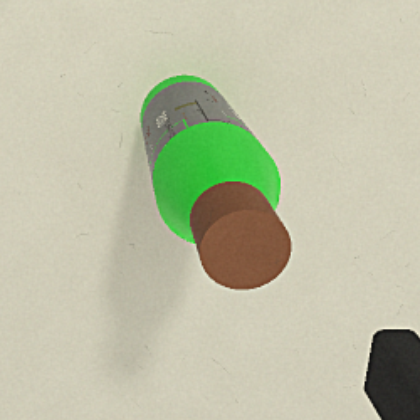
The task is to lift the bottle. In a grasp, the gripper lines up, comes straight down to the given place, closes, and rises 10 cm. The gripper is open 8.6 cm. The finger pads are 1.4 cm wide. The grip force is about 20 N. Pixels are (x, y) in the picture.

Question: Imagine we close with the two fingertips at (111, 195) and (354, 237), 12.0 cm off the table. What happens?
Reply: It's held firmly, and lifts cleanly.
